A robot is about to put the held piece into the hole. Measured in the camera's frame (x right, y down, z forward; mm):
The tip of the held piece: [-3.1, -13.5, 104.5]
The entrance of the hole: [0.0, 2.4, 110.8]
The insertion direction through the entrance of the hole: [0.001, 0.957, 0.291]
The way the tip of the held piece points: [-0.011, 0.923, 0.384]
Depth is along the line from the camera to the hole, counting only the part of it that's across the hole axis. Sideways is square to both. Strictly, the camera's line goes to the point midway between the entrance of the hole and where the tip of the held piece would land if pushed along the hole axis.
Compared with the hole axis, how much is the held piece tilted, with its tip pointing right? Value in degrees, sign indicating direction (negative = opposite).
-1
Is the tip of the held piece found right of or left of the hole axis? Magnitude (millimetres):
left, 3.1 mm
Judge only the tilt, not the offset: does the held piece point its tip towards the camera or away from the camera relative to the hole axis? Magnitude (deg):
away, 6 degrees
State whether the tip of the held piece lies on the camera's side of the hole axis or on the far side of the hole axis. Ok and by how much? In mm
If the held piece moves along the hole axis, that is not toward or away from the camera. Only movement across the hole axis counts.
camera's side, 1.4 mm
